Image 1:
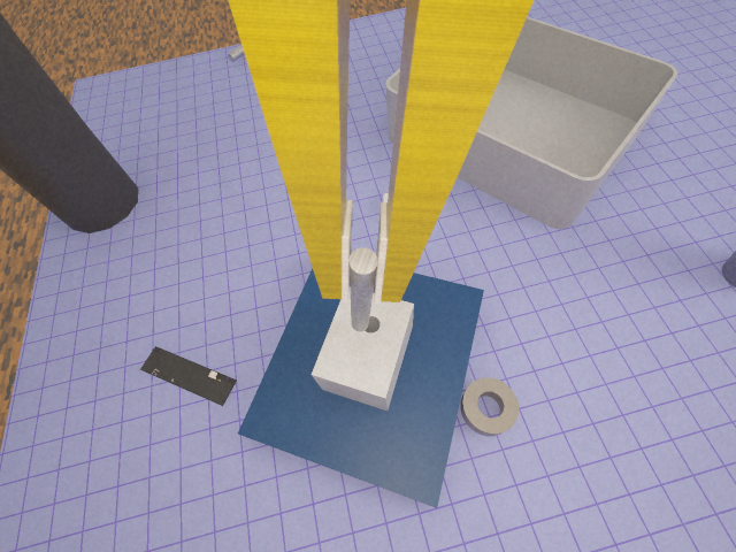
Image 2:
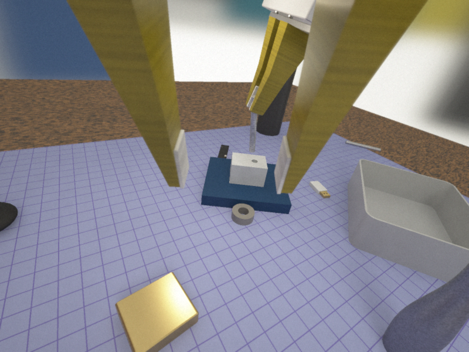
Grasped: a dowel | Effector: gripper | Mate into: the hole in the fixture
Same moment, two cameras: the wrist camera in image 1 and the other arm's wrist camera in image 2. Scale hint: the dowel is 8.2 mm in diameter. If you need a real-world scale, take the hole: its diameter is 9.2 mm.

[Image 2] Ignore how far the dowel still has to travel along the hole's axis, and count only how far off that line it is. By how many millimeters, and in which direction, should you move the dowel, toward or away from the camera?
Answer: 1.6 mm toward the camera
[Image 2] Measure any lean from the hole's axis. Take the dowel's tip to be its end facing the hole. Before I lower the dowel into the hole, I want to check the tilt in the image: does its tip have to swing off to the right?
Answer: No
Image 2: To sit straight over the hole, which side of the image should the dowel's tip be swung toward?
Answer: Left
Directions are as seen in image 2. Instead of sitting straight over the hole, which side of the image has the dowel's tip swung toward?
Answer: Right
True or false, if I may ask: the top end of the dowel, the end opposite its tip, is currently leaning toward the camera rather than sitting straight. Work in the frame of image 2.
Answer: True
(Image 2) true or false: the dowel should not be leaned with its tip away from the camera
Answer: true
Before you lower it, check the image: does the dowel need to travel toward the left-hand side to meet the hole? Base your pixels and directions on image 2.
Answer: No
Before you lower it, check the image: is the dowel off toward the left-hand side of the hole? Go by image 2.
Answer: Yes
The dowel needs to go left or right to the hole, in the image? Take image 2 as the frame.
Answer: Right
